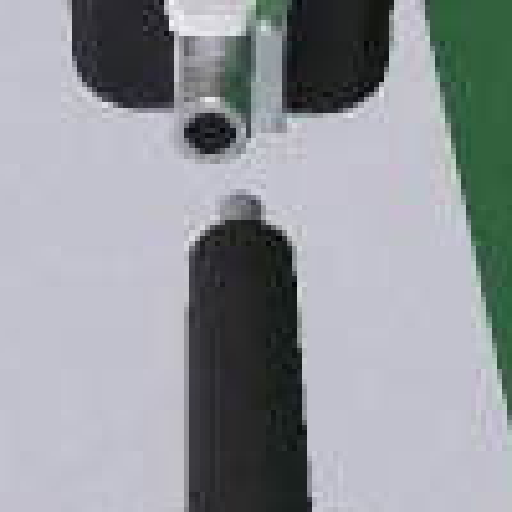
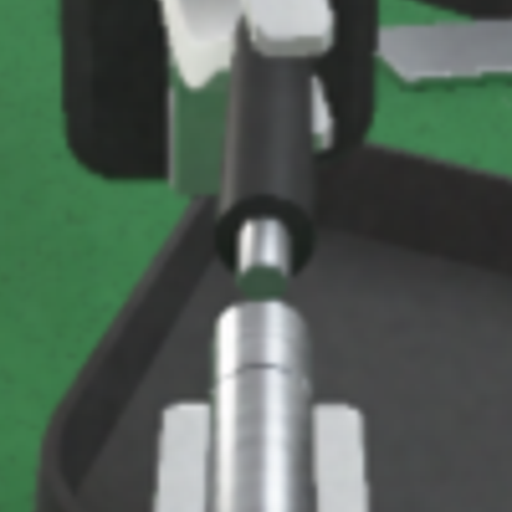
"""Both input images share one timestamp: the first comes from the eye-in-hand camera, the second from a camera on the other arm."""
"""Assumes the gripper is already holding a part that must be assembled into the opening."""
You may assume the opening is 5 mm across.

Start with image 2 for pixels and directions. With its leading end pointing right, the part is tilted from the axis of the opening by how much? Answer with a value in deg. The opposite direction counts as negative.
-1

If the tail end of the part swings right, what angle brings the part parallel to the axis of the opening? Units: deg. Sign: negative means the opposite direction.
-1

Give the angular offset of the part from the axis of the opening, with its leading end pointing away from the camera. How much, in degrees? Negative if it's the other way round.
-3

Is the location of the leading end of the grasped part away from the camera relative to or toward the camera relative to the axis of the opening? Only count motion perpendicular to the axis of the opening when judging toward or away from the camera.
away

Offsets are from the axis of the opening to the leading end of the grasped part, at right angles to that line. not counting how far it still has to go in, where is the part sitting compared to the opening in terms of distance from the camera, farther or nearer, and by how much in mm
farther, 3 mm
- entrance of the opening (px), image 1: (210, 133)
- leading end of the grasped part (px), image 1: (240, 209)
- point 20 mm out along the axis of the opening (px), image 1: (200, 270)
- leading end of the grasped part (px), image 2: (263, 283)
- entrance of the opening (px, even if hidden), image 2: (262, 339)
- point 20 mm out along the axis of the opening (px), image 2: (263, 195)
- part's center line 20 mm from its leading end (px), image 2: (268, 164)
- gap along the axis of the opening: 12 mm
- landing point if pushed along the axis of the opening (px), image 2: (262, 372)
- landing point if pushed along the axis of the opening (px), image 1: (243, 134)

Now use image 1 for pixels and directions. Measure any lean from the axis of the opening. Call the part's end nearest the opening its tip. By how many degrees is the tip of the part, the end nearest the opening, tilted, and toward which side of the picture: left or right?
3° to the left
